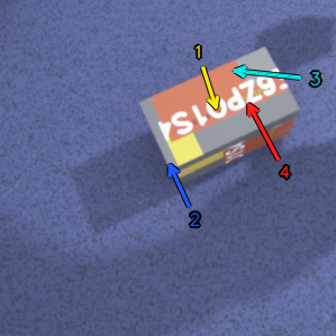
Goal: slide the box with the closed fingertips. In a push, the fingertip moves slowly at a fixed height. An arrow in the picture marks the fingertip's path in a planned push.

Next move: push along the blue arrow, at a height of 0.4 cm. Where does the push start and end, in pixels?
From (188, 205) to (170, 165)

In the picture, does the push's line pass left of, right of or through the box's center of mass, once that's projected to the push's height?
Left of it

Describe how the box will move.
It slides, and turns clockwise by about 25° (seen from above).
